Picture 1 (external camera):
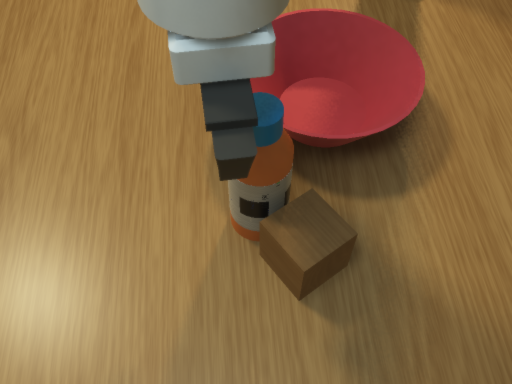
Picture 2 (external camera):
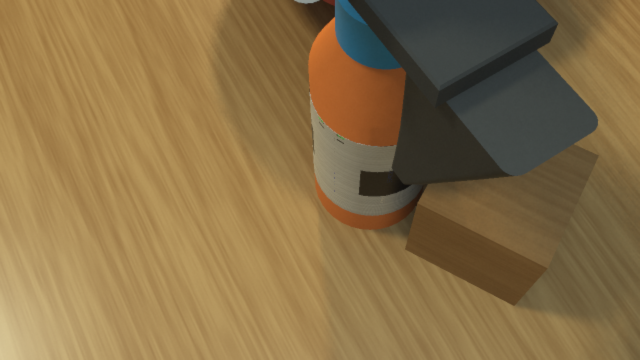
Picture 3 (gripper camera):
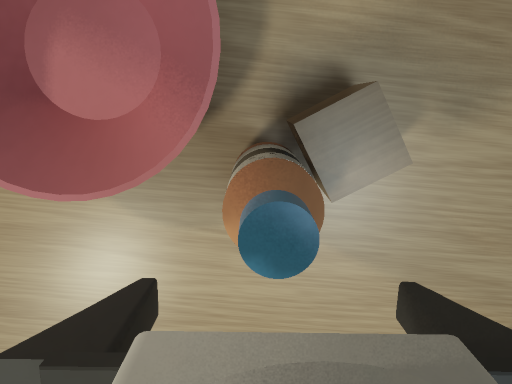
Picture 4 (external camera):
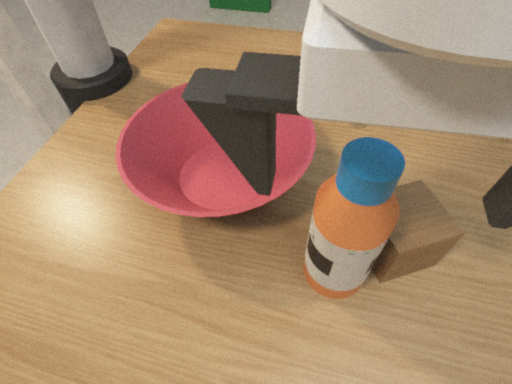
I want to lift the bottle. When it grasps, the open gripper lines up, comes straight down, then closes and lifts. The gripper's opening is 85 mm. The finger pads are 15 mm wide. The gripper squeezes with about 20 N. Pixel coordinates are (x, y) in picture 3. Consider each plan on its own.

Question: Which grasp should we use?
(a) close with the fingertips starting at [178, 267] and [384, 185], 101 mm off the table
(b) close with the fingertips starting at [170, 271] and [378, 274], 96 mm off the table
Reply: (a)
